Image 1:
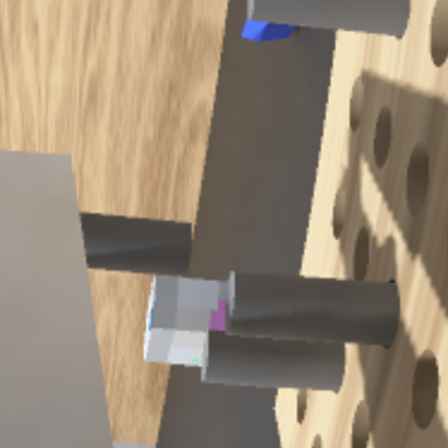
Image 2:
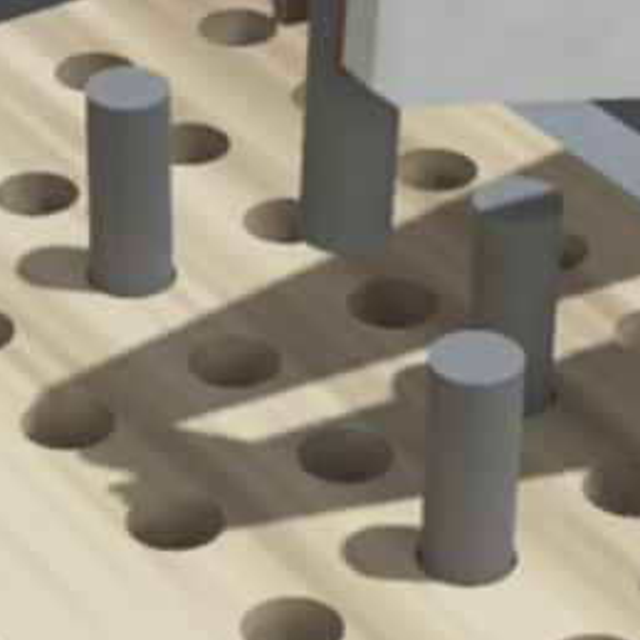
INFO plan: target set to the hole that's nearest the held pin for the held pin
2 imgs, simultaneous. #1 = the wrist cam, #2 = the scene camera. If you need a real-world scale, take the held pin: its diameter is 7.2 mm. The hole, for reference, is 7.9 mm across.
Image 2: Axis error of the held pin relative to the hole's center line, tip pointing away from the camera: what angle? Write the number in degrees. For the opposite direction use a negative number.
-3

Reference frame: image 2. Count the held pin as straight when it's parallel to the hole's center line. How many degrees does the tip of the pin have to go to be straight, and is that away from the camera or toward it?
3°, away from the camera

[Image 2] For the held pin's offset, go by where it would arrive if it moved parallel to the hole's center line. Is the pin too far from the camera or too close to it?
Too close to the camera, by 3 mm.

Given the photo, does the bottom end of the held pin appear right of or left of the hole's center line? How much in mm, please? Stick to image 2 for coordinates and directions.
0 mm

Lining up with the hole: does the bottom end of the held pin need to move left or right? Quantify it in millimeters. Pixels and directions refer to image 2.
0 mm

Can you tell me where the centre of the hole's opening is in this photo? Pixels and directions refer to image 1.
[361, 256]

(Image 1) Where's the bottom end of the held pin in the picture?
[187, 250]

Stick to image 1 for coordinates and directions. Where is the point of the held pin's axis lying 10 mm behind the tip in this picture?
[110, 242]

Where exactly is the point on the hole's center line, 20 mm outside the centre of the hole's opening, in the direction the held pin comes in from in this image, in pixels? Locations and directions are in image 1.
[208, 244]

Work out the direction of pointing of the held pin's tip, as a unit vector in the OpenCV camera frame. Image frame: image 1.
[0.99, 0.10, -0.01]

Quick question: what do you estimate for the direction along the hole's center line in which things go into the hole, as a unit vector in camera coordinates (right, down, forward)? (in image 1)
[0.99, 0.09, -0.07]

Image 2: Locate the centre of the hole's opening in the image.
[346, 455]

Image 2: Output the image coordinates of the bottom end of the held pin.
[344, 232]

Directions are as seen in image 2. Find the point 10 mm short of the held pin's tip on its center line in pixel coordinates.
[351, 113]

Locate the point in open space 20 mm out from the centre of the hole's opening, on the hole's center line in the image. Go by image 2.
[350, 242]

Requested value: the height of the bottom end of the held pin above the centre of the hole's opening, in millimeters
22 mm

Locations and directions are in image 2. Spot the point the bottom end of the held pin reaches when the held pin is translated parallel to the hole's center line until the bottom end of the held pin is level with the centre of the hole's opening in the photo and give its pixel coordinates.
[339, 474]

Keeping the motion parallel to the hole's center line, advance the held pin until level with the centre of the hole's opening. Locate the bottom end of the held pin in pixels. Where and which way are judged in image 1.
[355, 263]
